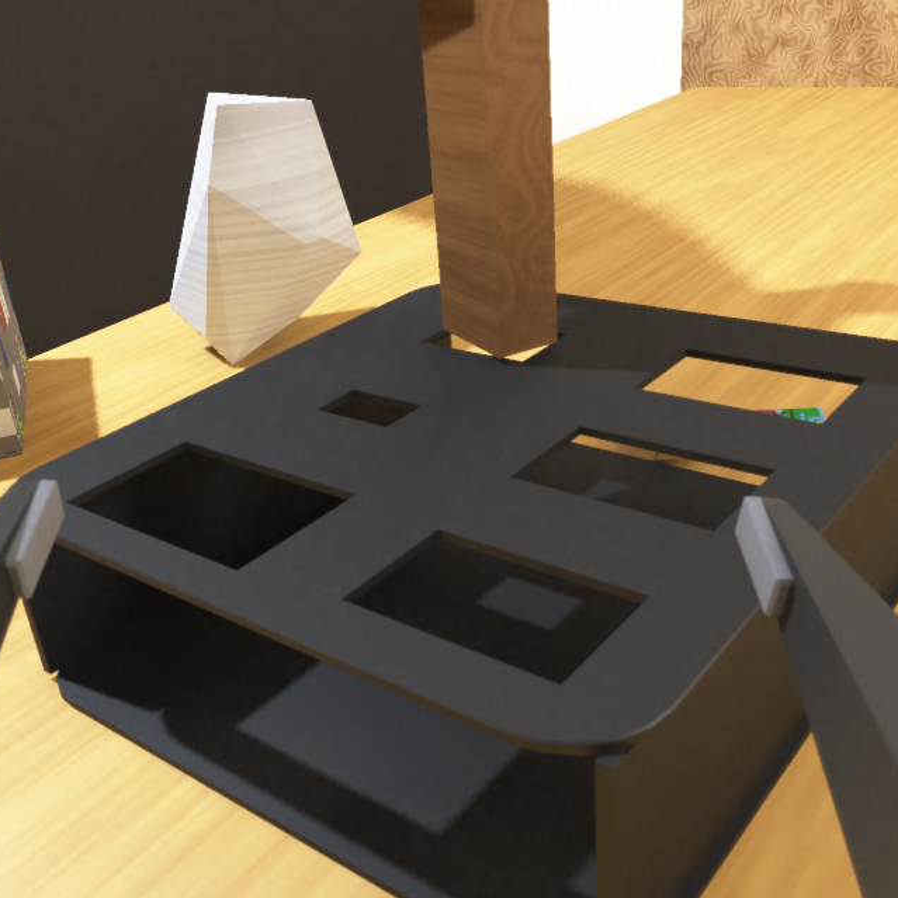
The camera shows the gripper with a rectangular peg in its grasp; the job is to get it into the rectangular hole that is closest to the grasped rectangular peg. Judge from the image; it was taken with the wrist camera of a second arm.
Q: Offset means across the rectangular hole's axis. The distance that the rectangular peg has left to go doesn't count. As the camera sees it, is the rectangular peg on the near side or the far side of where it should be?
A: the near side

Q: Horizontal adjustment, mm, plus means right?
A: -1.7 mm

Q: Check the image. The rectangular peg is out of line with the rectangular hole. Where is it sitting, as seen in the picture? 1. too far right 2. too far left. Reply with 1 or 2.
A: 1

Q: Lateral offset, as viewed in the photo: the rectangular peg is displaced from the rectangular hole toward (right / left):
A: Right

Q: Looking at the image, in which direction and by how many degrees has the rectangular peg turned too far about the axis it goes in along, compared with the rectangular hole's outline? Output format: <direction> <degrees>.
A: clockwise 23.8
